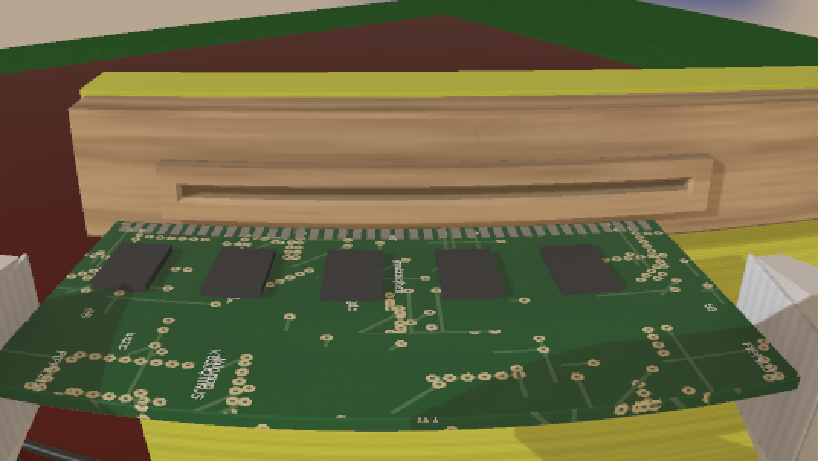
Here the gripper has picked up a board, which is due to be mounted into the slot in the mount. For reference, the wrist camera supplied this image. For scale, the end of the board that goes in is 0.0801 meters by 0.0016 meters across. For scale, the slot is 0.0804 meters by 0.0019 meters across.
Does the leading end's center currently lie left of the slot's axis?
yes
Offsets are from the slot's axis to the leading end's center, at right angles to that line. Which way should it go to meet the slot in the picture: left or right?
Right
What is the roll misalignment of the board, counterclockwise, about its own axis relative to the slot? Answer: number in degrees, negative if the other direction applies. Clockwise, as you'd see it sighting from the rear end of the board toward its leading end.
0
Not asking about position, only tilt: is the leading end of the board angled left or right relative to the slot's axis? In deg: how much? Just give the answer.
left, 1°
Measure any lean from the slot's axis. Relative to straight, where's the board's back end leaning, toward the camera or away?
It's leaning toward the camera.
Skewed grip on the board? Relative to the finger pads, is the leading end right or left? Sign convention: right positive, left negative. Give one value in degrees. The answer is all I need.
0
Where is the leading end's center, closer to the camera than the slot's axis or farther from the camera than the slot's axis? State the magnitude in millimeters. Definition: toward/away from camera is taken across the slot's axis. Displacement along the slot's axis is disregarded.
farther, 2.0 mm
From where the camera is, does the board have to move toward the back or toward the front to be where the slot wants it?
front
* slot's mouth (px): (441, 196)
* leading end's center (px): (385, 233)
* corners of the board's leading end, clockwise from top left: (129, 221), (641, 219), (640, 229), (130, 230)
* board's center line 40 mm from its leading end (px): (388, 394)
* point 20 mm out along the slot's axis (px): (451, 262)
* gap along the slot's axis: 6.9 mm
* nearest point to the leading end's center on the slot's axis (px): (444, 216)
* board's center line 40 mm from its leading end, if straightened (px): (384, 424)
